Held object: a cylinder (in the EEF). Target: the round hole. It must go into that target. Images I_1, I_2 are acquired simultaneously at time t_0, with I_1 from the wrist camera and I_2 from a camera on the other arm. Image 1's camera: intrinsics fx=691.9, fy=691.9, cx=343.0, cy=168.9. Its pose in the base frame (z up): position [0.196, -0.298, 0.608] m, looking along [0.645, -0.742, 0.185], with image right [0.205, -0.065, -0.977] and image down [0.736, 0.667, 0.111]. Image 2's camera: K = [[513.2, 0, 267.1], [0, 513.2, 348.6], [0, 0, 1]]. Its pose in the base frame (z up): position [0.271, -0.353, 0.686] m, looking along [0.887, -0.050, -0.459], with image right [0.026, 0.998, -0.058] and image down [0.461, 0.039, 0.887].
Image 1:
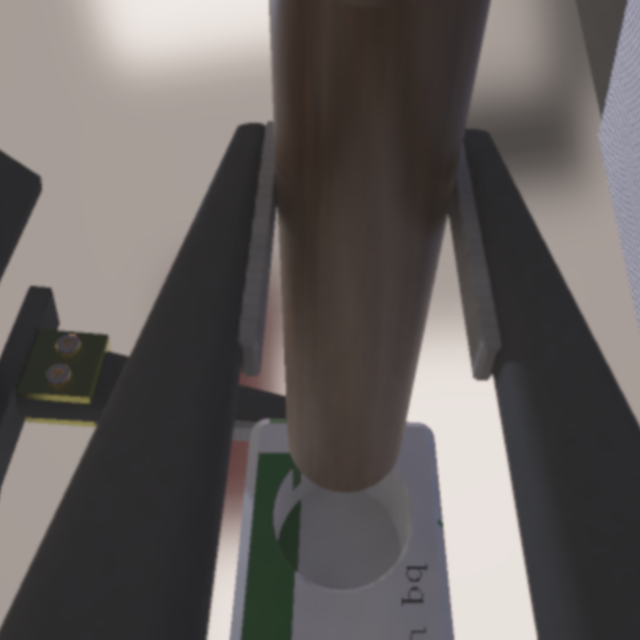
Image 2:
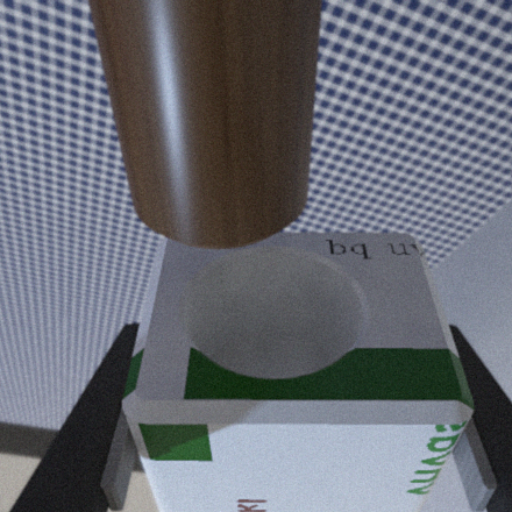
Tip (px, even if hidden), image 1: (344, 438)
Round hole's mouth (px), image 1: (341, 511)
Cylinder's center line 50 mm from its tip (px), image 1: (356, 279)
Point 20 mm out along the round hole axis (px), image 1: (345, 469)
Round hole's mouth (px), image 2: (273, 304)
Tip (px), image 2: (221, 205)
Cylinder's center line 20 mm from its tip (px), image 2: (209, 33)
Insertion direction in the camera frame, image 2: [-0.01, 0.66, 0.75]
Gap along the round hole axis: 17.8 mm
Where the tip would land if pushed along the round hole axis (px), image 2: (228, 304)
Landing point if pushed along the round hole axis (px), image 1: (341, 477)
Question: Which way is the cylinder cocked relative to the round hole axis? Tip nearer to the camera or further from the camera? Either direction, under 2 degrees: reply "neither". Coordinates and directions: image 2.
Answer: neither
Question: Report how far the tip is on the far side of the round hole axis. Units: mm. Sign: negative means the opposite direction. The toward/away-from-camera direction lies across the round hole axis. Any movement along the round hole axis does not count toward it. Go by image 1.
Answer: 7.0
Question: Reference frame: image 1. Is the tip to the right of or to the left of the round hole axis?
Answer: Left
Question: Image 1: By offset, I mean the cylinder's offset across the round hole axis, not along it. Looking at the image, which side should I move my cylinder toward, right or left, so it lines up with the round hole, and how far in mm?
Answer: Right, 0.6 mm
